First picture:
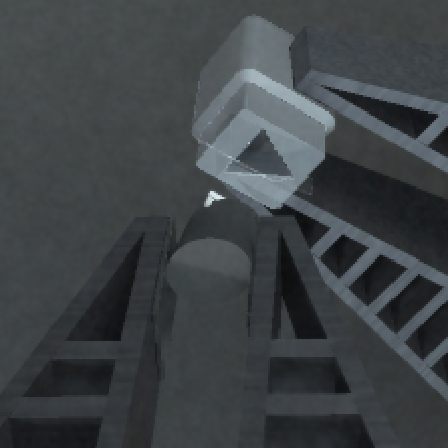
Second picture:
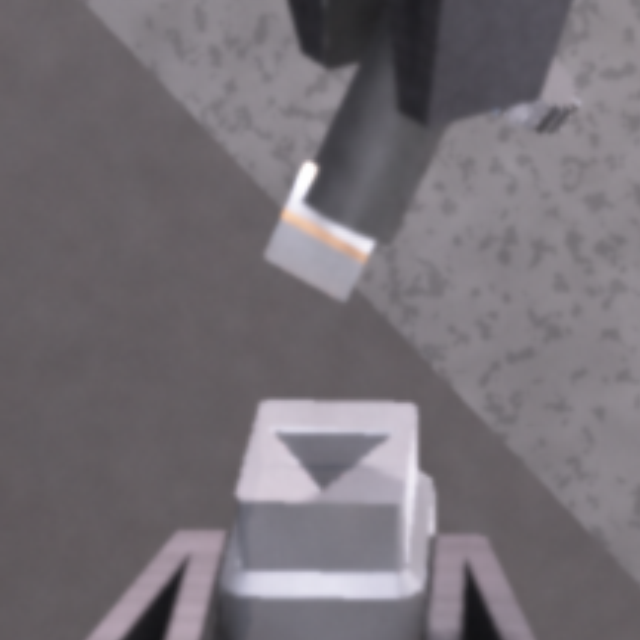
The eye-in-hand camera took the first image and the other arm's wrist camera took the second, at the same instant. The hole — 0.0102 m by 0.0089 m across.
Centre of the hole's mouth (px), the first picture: (260, 160)
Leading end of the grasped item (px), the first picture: (227, 218)
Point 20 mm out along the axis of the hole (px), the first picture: (251, 255)
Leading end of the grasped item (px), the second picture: (315, 280)
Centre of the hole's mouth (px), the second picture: (329, 449)
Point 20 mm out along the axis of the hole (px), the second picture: (324, 233)
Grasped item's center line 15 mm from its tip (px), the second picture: (392, 116)
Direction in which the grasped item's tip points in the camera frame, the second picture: [-0.43, 0.90, 0.04]
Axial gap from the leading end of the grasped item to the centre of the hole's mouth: 13.9 mm
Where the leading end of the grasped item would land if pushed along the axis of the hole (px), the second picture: (319, 425)
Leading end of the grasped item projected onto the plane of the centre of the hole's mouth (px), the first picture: (235, 154)
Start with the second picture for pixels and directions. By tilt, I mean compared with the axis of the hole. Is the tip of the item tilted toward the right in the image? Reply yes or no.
no
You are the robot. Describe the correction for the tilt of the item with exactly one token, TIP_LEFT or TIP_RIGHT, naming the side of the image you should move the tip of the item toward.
TIP_RIGHT
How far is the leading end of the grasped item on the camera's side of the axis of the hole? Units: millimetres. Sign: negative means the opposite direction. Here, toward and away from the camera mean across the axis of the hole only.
-3.8
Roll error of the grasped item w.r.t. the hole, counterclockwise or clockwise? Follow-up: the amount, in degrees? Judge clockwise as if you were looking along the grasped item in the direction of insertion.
Counterclockwise, 36 deg
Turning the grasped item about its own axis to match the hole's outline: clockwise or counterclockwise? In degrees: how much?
Clockwise, 36 deg
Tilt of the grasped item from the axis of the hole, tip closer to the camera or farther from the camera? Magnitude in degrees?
Closer, 15 deg
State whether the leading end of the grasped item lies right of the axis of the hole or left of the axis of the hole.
Left
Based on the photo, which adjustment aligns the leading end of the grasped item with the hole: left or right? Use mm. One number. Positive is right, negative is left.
+0.8
